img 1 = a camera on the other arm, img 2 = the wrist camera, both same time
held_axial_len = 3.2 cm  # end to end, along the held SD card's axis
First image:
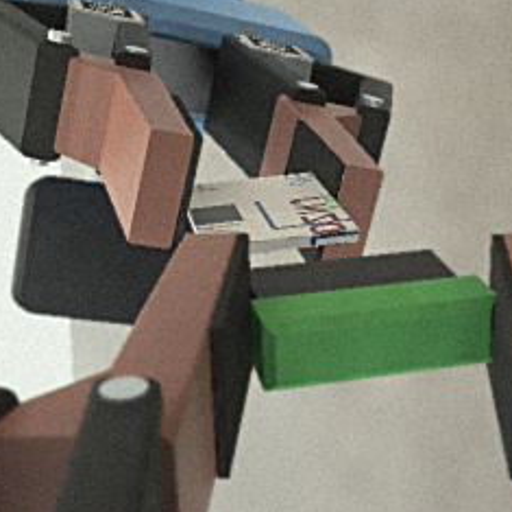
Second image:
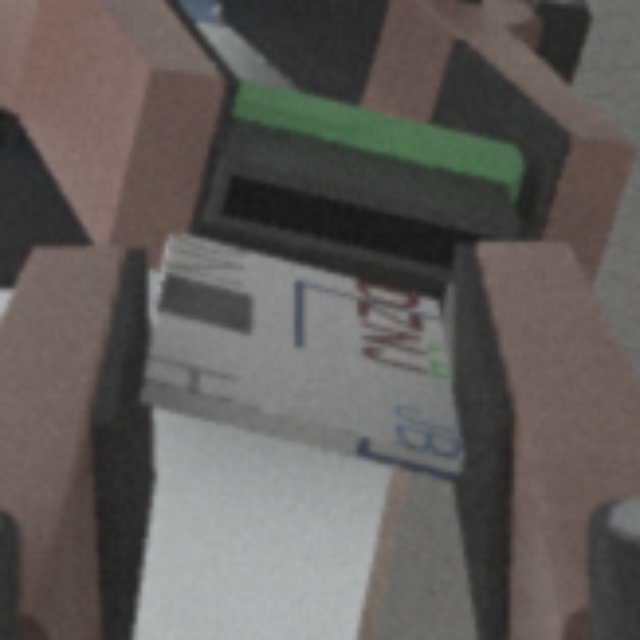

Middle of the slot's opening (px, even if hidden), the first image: (337, 278)
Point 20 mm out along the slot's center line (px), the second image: (370, 308)
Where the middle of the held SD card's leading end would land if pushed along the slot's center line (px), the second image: (301, 231)
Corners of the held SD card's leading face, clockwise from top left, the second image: (170, 230), (437, 300), (430, 322), (164, 252)
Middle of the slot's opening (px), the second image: (362, 227)
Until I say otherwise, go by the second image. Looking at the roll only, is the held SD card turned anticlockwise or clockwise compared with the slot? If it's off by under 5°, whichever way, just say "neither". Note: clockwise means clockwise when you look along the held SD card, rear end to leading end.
neither
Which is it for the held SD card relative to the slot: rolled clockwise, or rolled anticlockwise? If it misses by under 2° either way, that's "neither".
neither
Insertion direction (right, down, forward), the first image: [0.28, 0.35, -0.89]
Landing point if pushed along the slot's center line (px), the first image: (301, 271)
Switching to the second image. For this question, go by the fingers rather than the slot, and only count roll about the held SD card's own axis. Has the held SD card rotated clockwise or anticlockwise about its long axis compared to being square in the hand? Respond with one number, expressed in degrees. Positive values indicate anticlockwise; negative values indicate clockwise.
-16.4
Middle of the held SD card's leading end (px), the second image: (301, 276)
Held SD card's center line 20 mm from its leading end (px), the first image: (258, 204)
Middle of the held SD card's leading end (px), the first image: (284, 244)
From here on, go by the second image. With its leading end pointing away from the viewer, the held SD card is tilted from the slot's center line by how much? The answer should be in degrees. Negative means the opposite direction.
0.4
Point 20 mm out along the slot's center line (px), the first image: (306, 233)
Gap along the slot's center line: 11.7 mm
